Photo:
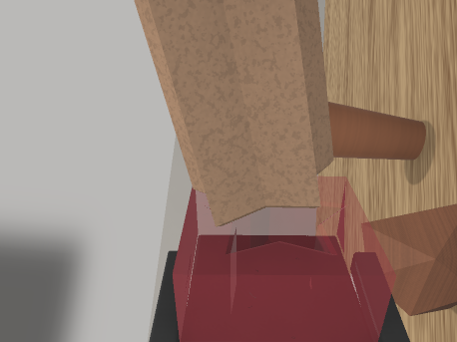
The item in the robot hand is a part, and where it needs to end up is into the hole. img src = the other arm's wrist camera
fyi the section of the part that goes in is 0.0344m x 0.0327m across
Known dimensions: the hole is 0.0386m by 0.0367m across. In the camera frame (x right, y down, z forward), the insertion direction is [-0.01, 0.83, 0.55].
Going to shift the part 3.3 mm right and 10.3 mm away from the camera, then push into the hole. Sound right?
No. Swing the part's tail end 13° right, pivoting on its tip. Then make that move, and slide it straight in.

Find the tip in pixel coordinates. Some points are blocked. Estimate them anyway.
(264, 188)

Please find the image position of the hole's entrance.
(276, 215)

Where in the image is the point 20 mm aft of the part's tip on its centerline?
(246, 102)

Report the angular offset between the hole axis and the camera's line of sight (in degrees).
60°

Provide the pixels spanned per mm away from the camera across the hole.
1.9

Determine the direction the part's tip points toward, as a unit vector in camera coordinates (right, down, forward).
[0.21, 0.82, 0.53]

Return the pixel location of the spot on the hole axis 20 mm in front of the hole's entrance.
(280, 144)

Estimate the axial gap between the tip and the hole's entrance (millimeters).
13.0 mm

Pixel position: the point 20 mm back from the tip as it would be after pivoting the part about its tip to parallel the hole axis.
(268, 100)

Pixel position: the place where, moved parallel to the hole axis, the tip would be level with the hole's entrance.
(262, 236)

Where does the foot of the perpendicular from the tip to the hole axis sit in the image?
(279, 171)
